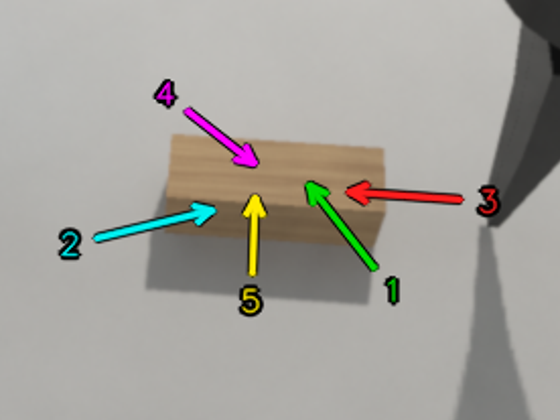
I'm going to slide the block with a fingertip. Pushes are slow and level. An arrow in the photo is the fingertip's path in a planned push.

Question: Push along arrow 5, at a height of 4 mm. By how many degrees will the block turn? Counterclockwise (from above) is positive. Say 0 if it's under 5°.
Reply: -22
